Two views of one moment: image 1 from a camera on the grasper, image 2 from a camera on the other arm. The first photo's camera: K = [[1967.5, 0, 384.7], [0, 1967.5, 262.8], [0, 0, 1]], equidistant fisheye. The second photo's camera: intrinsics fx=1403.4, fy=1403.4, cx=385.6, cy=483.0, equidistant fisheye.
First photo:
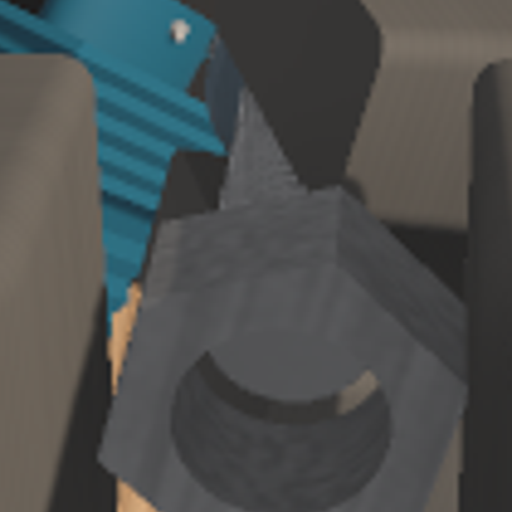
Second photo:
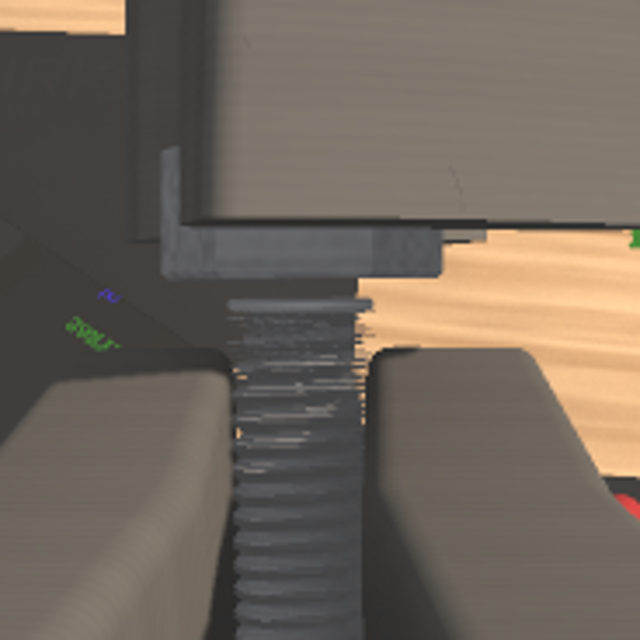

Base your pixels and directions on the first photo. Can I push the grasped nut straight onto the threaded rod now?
Yes. It's lined up and straight, so guide it straight on.
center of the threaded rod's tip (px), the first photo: (292, 326)
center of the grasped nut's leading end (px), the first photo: (290, 337)
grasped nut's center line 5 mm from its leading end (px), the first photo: (283, 401)
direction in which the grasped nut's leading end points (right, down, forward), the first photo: [0.01, -0.46, 0.89]
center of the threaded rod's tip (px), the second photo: (300, 298)
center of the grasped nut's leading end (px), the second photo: (301, 278)
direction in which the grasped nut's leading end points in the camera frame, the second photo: [0.00, 0.99, 0.14]
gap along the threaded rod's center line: 1 mm
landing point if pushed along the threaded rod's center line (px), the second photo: (301, 298)
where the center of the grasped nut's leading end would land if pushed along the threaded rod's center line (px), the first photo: (291, 325)
